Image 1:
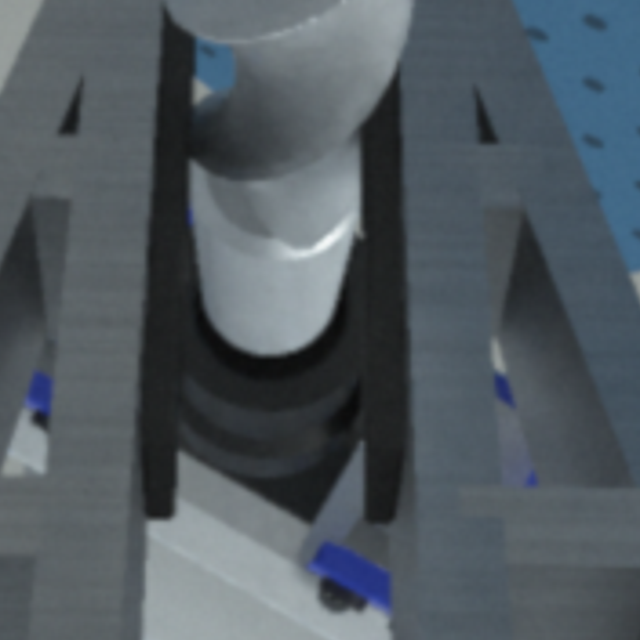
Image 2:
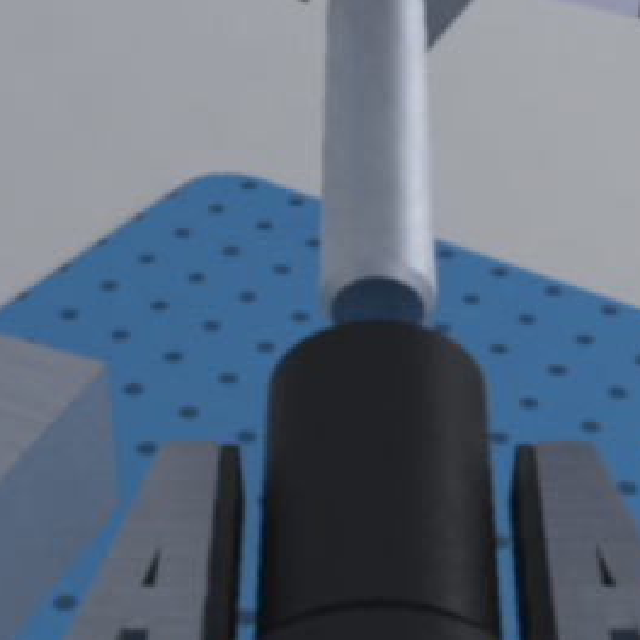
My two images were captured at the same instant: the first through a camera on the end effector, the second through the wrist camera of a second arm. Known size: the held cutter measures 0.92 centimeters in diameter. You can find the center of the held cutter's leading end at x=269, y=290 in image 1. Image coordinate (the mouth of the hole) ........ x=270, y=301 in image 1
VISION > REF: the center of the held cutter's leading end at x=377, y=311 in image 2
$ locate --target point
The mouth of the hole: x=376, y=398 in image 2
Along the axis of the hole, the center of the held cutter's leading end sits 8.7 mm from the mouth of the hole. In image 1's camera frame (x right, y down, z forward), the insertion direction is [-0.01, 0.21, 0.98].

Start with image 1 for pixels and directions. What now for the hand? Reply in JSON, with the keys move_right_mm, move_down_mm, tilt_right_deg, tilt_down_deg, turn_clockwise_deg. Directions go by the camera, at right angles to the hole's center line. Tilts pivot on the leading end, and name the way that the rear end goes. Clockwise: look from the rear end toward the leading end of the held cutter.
{"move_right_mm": 0.2, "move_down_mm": -0.5, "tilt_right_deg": 0, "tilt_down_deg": 0, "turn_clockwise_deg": 0}
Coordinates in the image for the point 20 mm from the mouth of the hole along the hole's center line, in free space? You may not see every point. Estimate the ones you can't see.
x=273, y=255
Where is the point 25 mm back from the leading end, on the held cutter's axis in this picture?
x=273, y=225
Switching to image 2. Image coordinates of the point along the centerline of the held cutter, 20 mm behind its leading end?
x=376, y=148
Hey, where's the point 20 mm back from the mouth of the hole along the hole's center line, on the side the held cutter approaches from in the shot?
x=375, y=220
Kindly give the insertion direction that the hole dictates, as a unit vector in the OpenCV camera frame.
[0.00, 0.80, -0.60]
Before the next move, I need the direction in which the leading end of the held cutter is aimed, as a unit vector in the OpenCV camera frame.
[0.00, 0.80, -0.60]
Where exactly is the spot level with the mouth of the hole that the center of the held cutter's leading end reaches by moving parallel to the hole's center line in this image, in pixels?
x=378, y=393
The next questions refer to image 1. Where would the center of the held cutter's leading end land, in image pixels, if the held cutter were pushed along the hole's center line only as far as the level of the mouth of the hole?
x=268, y=308
